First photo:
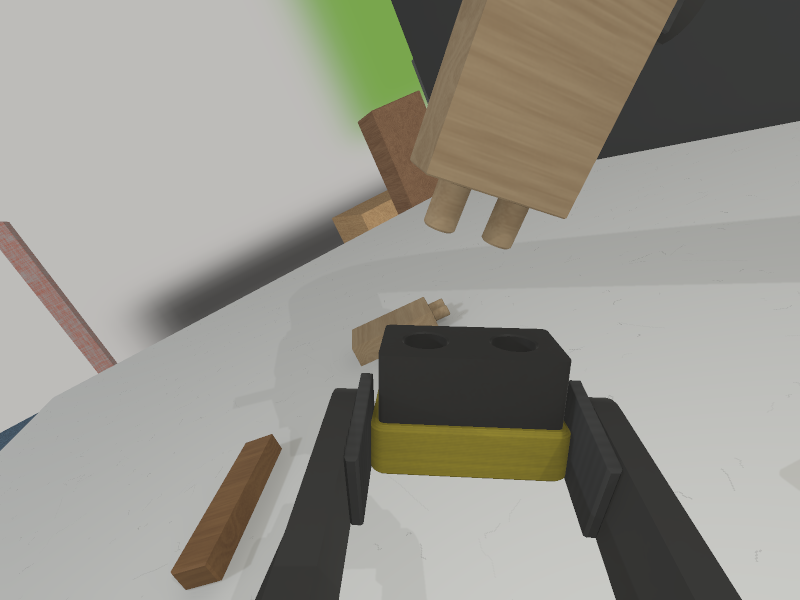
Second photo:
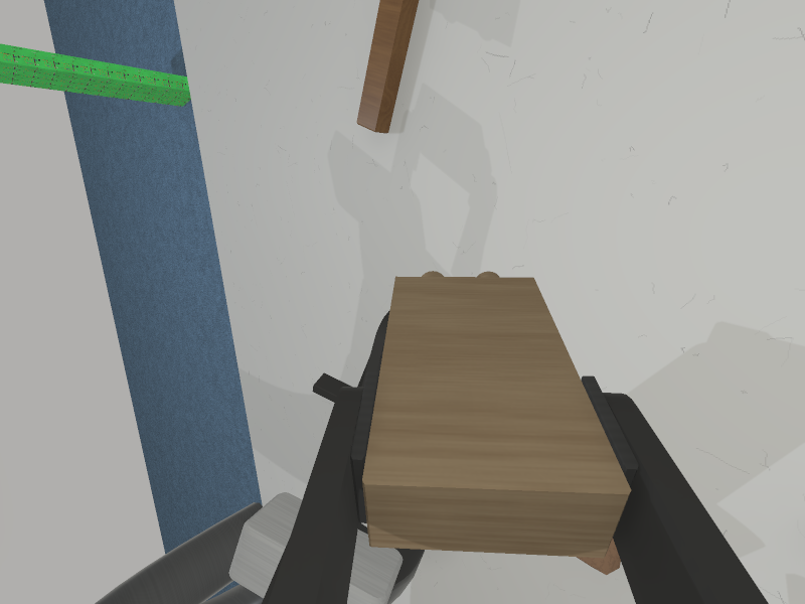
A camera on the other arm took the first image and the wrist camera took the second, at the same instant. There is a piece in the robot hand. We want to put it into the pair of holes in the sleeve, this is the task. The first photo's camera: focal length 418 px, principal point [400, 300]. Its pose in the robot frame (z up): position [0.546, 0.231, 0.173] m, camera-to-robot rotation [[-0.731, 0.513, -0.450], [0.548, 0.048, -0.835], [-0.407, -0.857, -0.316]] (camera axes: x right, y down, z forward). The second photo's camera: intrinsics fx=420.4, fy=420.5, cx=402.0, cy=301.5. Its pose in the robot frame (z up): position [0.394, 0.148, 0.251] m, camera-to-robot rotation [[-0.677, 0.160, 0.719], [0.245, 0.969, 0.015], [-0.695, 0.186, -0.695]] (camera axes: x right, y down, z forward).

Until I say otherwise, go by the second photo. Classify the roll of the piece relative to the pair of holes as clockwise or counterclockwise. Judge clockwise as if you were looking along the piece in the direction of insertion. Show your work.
Across its tip, its midline runs from [419, 282] to [500, 282]
Matched to the pair of holes, that would run from [421, 271] to [497, 292]
So it's rolled about 17° counterclockwise
Answer: Counterclockwise

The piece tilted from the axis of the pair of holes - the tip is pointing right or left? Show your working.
Tip at [459, 282]
50 mm back along its center line: [473, 392]
If it were straight, that would be at [410, 341]
The difference has a component of 61.8 px right
At about 4.72 px/mm, that's 61.8 / 4.72 = 13.1 mm
Its back end leans asin(13.1 / 50) = 15° that way, so its tip points left
Answer: Left

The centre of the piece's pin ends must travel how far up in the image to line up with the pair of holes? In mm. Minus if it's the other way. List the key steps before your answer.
Tip at [459, 282], pair of holes at [433, 349]
Gap along the axis ≈ 16.3 mm
Pushed straight in, it lands at [469, 270]
Its miss has a component of 82.6 px up in the image
Scale that way ≈ 2.59 px/mm
Offset = 82.6 / 2.59 = 31.9 mm
Answer: -31.9

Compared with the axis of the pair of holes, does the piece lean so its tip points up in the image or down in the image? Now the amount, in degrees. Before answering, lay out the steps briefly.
Tip at [459, 282]
50 mm back along its center line: [473, 392]
If it were straight, that would be at [410, 341]
The difference has a component of 47.7 px down in the image
At about 4.33 px/mm, that's 47.7 / 4.33 = 11.0 mm
Its back end leans asin(11.0 / 50) = 13° that way, so its tip points up in the image
Answer: Up, 13°
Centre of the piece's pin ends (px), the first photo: [467, 235]
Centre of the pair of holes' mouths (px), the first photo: [469, 341]
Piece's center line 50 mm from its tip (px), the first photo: [556, 21]
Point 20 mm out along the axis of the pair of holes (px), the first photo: [475, 238]
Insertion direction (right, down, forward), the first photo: [-0.01, 0.96, 0.27]
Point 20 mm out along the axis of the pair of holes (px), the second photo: [417, 373]
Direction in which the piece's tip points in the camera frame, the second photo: [0.06, -0.51, 0.86]
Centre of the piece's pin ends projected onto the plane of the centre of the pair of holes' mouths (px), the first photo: [464, 295]

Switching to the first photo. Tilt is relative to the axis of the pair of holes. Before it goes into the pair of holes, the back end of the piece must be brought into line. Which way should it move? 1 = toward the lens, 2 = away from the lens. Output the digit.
2

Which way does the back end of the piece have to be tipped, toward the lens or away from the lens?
Away from the lens
